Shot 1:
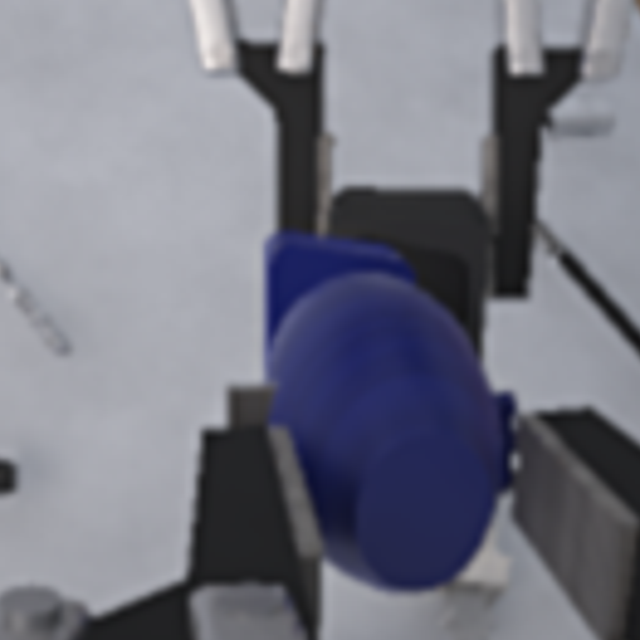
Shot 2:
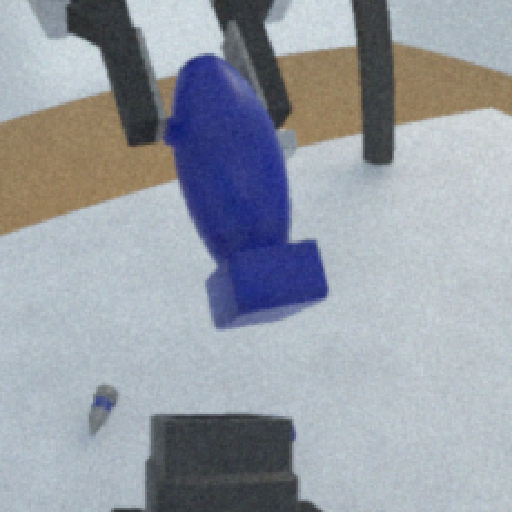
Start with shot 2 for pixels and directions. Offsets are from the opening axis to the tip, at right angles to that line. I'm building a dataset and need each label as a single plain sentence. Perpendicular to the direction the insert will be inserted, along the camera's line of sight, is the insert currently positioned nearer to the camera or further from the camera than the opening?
It is positioned nearer to the camera.
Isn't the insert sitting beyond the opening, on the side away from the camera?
No
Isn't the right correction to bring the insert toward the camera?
No
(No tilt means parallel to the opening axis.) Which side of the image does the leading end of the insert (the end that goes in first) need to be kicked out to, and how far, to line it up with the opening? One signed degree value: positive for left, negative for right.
10°
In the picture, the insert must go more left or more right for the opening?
More left
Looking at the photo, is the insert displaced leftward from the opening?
No
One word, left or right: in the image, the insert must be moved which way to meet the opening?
left
